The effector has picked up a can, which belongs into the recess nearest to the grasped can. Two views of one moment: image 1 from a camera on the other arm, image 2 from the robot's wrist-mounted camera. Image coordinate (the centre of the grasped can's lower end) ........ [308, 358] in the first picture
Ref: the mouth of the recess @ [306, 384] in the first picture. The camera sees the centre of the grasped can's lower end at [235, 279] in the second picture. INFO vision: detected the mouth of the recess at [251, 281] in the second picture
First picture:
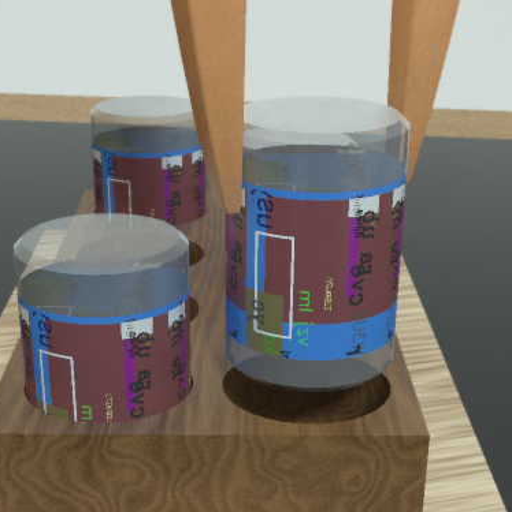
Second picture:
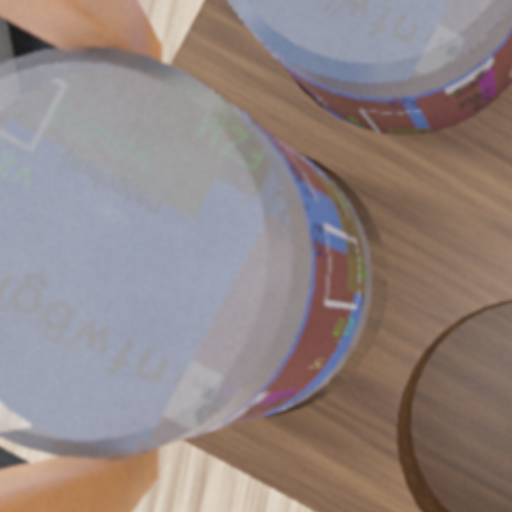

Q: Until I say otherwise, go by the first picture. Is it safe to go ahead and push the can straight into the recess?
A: Yes. It's lined up and straight, so guide it straight in.
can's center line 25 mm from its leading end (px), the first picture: [312, 263]
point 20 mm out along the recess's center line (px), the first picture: [309, 311]
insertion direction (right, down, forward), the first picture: [0.00, 0.90, 0.45]
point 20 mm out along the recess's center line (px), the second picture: [217, 275]
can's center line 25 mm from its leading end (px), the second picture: [186, 270]
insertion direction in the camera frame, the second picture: [0.00, -0.04, 1.00]
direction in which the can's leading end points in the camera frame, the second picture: [0.01, -0.03, 1.00]
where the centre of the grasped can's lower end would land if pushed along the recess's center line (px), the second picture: [247, 281]
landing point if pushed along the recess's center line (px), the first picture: [307, 385]
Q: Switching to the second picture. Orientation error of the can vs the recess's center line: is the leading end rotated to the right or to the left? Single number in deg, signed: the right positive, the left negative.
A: 0
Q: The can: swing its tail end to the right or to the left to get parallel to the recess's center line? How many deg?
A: 0°
